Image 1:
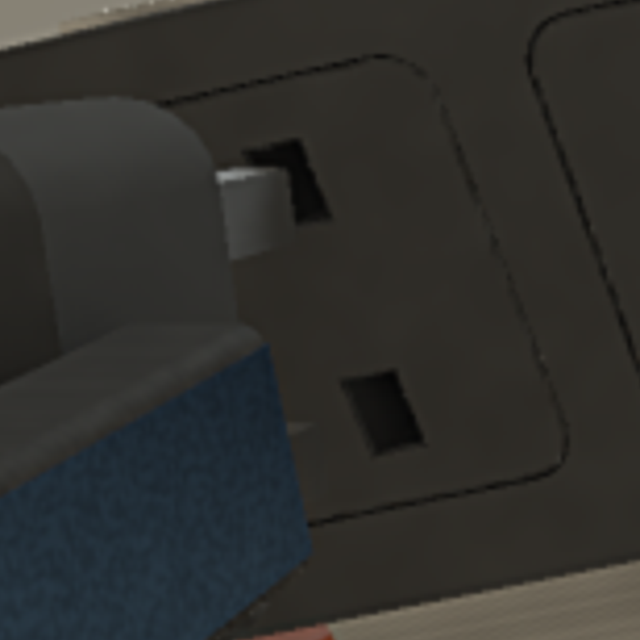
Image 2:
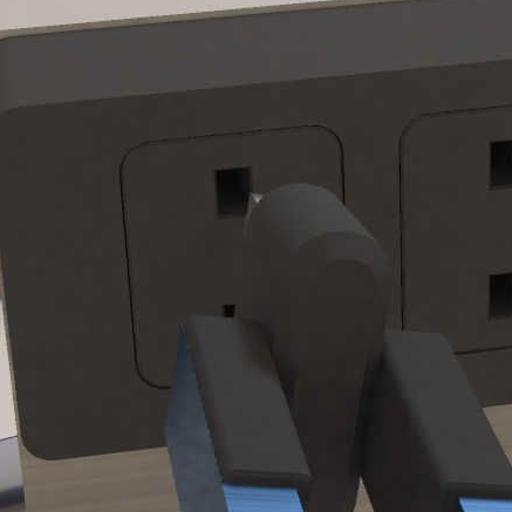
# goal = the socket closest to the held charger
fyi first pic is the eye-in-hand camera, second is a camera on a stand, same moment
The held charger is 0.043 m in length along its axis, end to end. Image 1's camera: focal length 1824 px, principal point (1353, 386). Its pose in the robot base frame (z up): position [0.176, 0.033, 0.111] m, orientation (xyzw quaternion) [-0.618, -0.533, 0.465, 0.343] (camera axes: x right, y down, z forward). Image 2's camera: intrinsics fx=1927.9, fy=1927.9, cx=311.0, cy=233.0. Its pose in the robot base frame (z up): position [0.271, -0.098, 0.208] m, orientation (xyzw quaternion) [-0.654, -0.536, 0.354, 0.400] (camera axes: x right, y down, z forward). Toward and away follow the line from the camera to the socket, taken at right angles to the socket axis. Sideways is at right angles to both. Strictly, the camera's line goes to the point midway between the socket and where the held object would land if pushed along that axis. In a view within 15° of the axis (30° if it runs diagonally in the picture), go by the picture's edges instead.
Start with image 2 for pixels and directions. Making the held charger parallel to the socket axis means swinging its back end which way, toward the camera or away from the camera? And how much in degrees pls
5 degrees away

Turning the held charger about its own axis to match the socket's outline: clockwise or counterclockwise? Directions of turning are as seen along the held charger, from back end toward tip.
counterclockwise

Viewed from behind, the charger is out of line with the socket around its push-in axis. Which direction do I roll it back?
Counterclockwise

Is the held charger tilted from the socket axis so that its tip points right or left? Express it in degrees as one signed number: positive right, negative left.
-6

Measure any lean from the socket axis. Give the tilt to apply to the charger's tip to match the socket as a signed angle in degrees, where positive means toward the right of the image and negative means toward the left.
+6°
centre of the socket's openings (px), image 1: (336, 302)
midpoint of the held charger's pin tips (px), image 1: (287, 332)
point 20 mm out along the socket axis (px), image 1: (207, 375)
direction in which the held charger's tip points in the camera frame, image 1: [-0.05, -0.22, 0.97]
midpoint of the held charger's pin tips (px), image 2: (249, 286)
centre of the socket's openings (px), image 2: (237, 260)
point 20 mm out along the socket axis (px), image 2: (258, 322)
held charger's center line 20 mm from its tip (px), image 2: (281, 335)
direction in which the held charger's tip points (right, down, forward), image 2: [-0.25, -0.30, 0.92]
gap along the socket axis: 8.8 mm
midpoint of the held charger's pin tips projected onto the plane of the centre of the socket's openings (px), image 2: (240, 260)
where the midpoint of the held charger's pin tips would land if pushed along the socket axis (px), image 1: (340, 301)
